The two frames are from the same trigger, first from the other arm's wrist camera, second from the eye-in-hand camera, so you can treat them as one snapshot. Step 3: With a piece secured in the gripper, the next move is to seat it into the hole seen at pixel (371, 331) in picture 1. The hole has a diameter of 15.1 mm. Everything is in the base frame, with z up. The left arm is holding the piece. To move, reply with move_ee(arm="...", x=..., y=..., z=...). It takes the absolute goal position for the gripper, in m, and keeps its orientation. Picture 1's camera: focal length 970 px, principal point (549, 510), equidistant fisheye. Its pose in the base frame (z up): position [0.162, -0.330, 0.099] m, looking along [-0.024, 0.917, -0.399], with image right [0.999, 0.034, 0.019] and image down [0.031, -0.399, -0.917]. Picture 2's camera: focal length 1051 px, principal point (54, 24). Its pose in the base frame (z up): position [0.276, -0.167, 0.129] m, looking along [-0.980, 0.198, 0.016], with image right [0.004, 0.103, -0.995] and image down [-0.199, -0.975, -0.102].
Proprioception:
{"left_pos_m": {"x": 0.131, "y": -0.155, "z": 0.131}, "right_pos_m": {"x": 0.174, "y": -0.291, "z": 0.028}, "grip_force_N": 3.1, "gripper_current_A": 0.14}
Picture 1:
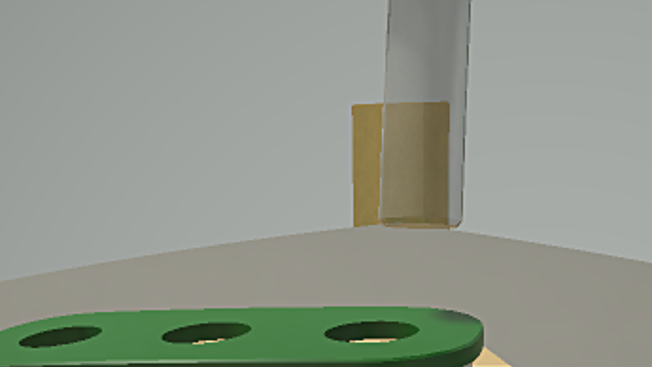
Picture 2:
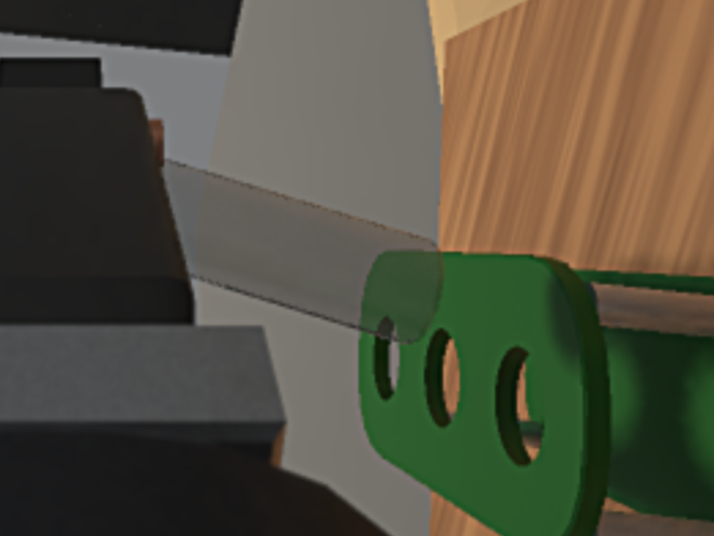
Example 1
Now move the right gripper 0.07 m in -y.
move_ee(arm="right", x=0.174, y=-0.361, z=0.028)
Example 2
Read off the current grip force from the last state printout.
3.1 N
